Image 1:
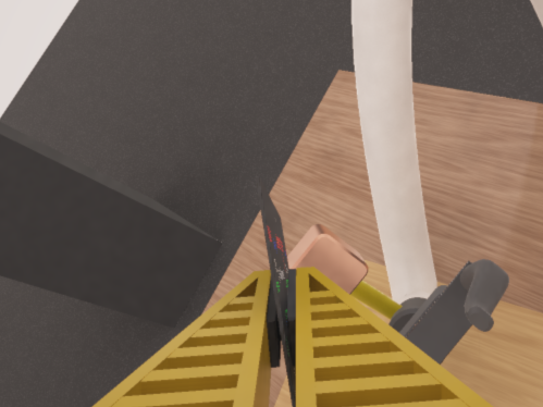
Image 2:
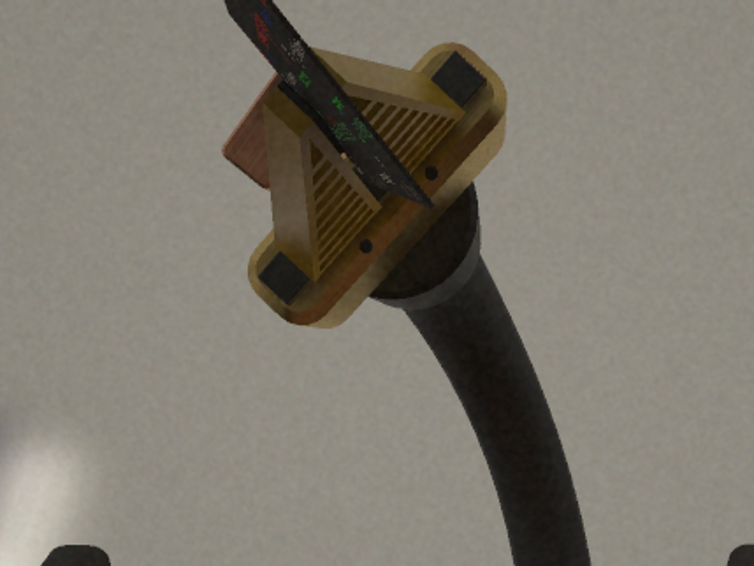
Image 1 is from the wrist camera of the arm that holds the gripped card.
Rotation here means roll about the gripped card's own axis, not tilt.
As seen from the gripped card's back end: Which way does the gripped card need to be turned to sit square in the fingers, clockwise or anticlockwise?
Clockwise
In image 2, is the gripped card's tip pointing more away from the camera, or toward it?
Toward
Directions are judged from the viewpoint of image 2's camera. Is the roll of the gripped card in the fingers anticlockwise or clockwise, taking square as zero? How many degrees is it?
6 degrees clockwise
